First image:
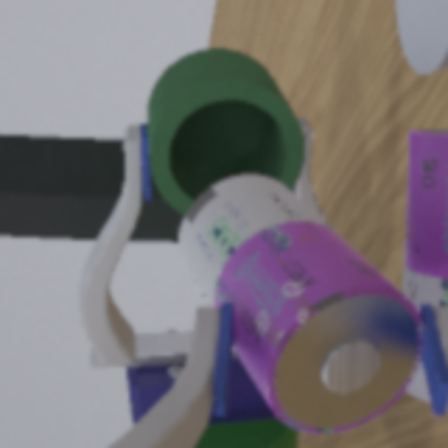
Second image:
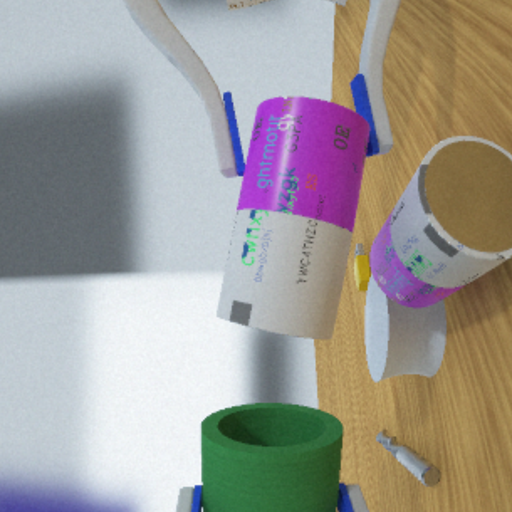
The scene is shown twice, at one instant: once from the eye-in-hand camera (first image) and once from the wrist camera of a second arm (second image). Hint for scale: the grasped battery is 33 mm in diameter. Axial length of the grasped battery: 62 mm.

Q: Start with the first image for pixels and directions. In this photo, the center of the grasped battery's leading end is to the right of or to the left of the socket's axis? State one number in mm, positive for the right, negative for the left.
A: -2.6
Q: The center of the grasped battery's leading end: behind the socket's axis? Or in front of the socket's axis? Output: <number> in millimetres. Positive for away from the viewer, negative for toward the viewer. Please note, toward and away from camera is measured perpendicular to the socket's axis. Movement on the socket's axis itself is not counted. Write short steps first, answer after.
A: The first image: leading end at [242, 236], socket at [228, 156]
The second image: leading end at [273, 327], socket at [271, 425]
Let g be the gap along the axis, d the offset away from the first image's camera, and s the offset to the right in the first image
s ≈ -2.6 mm
In the first image it looks 20.2 mm out along the axis: 0.4 g + 0.92 d + 0.01 s = 20.2
In the second image it looks 27.1 mm out along the axis: 0.93 g - 0.34 d + 0.12 s = 27.1
Solving: g = 32.4 mm, d = 7.9 mm
So: 7.9
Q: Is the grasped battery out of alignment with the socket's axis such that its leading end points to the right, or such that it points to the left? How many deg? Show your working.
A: Leading end at [242, 236]
50 mm back along its center line: [325, 336]
If it were straight, that would be at [278, 354]
The difference has a component of 50.8 px to the right
At about 5.13 px/mm, that's 50.8 / 5.13 = 9.9 mm
Its rear end leans asin(9.9 / 50) = 11° that way, so its leading end points to the left
So: 11 degrees left
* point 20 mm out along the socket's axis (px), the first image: [237, 185]
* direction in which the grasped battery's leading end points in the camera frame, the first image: [-0.36, -0.17, 0.92]
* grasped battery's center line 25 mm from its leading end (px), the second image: [291, 239]
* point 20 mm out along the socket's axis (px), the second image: [273, 362]
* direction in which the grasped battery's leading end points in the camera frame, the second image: [-0.19, 0.98, 0.08]
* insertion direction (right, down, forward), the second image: [0.00, 0.99, 0.14]
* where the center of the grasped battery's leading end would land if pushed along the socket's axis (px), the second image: [272, 435]
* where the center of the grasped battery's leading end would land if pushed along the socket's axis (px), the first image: [227, 183]
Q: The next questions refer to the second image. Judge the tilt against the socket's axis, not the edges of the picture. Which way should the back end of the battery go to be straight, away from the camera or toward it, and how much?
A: Toward the camera, 4 degrees.
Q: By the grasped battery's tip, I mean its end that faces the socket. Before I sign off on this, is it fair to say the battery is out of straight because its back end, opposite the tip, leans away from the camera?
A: Yes
